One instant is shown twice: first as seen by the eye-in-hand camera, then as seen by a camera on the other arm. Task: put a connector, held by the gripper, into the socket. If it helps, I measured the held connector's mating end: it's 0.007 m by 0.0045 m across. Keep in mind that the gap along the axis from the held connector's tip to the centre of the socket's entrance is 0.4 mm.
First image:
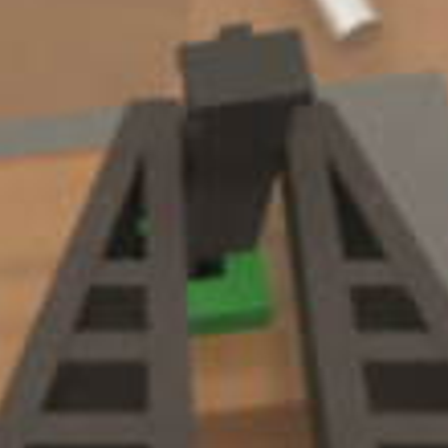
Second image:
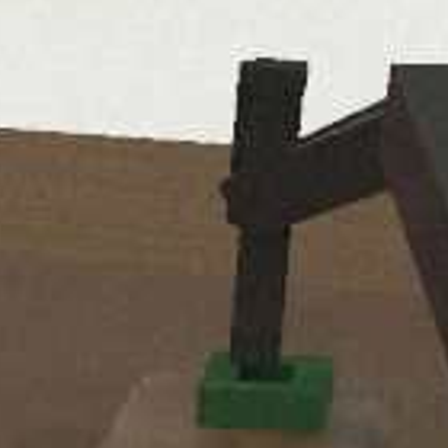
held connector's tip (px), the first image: (210, 233)
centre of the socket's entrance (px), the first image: (176, 255)
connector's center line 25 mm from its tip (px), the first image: (242, 87)
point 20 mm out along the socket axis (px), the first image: (183, 126)
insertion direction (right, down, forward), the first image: [0.00, 0.55, 0.83]
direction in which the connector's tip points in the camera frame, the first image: [-0.05, 0.49, 0.87]
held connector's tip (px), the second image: (254, 359)
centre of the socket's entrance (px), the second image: (266, 371)
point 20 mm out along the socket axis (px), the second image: (266, 158)
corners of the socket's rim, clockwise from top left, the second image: (243, 360), (297, 363), (290, 383), (235, 380)
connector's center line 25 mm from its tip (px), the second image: (277, 94)
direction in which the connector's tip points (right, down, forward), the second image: [-0.07, 0.99, 0.10]
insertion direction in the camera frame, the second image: [0.02, 0.99, 0.11]
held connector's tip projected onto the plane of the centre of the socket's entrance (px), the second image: (254, 363)
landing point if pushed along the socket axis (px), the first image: (209, 236)
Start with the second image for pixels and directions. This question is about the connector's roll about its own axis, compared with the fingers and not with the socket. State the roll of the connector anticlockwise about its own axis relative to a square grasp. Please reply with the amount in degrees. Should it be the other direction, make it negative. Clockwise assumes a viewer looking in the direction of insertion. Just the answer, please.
+10
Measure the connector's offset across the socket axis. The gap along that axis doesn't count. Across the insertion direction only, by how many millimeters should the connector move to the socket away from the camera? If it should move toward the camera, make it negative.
-3.0 mm
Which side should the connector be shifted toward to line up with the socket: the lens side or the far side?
the lens side
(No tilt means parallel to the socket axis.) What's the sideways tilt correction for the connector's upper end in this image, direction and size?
Left, 5°
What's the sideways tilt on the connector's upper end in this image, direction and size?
Right, 5°
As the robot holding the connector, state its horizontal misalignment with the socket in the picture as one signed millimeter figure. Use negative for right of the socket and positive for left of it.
+1.1 mm
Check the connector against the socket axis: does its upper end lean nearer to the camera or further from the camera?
further
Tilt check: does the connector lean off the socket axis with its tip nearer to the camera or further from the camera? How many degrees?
nearer, 2°
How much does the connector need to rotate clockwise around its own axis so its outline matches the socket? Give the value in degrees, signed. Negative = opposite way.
+3
